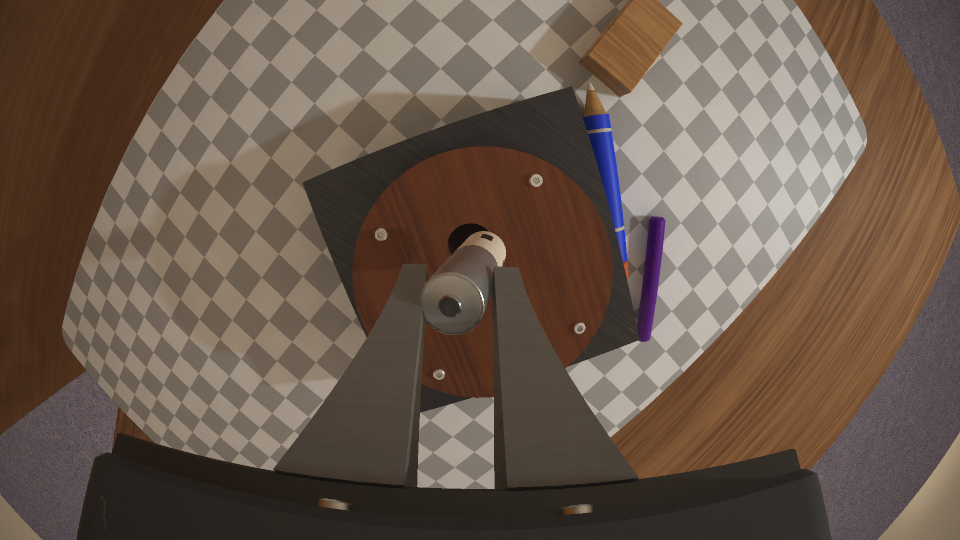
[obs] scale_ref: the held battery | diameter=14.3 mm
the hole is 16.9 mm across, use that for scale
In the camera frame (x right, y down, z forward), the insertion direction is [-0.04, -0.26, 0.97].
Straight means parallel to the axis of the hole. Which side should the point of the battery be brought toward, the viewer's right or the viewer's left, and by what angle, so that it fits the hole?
The viewer's left, 11°

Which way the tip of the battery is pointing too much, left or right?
It points too much to the right.

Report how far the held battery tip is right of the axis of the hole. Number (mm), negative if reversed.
4.3

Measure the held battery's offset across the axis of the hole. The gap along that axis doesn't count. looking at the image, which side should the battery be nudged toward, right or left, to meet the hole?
left

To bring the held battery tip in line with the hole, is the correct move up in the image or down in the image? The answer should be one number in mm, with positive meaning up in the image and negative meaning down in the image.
-0.7

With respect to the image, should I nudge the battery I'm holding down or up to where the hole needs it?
down

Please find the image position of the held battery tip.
(484, 252)

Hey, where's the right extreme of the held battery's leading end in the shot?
(506, 253)

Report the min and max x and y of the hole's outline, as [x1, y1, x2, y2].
[447, 223, 494, 269]

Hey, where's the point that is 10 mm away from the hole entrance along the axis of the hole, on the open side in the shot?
(471, 252)

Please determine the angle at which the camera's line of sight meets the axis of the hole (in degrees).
12°

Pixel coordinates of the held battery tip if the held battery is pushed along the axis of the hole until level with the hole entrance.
(482, 244)

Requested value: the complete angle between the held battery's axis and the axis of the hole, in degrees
11°
